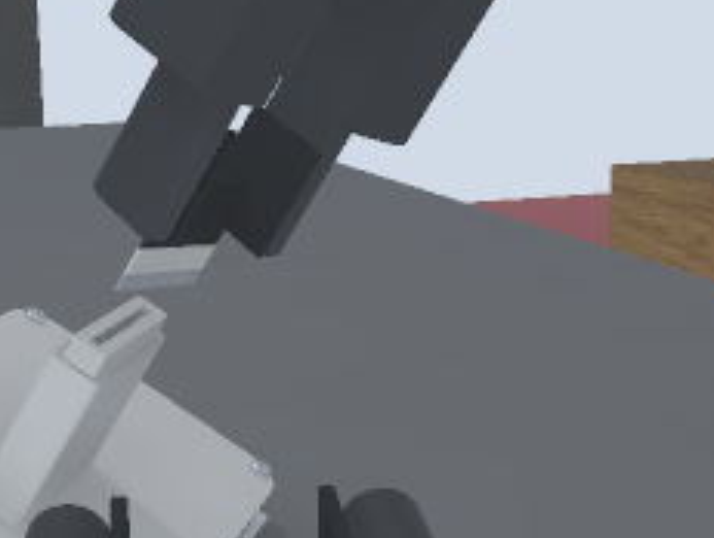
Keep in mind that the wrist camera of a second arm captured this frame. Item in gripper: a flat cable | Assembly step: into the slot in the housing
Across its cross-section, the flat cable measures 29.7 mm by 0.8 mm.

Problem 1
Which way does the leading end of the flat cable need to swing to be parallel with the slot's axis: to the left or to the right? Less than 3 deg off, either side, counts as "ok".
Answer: ok

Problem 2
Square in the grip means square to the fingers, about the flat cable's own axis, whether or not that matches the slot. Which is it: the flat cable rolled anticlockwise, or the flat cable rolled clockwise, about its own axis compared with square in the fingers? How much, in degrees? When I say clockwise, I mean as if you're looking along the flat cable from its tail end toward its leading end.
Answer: Anticlockwise, 12.1 deg

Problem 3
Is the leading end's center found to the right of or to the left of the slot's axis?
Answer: Right

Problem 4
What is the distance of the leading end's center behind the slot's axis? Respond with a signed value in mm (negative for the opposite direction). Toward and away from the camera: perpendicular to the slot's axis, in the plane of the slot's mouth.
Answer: +3

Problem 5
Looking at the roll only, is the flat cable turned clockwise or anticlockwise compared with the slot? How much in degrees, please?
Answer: Clockwise, 14.5 deg

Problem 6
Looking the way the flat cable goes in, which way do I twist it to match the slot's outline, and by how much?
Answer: Counterclockwise, 14.5°

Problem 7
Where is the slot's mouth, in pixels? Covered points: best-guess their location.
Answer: (123, 324)

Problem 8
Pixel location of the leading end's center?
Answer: (155, 286)

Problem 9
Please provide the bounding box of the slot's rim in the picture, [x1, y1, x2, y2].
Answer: [91, 305, 152, 345]

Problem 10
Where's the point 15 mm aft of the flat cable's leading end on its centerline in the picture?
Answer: (191, 225)

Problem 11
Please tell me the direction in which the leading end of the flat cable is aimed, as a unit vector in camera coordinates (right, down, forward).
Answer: [-0.49, 0.80, 0.35]

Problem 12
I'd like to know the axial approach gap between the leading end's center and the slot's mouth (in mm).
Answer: 9 mm

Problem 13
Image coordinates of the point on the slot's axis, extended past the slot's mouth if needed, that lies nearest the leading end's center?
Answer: (144, 287)

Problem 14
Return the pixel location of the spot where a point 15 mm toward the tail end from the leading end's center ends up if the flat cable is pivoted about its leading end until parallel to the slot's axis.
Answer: (190, 224)

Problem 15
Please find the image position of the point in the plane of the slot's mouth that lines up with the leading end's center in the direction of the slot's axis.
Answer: (134, 323)
